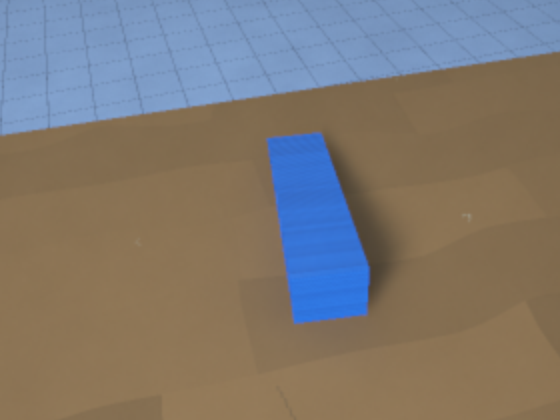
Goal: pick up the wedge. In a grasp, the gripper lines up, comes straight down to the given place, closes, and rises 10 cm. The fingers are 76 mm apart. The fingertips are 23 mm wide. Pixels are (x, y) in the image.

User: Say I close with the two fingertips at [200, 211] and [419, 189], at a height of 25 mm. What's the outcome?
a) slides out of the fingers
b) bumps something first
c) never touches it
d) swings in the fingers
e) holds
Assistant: c
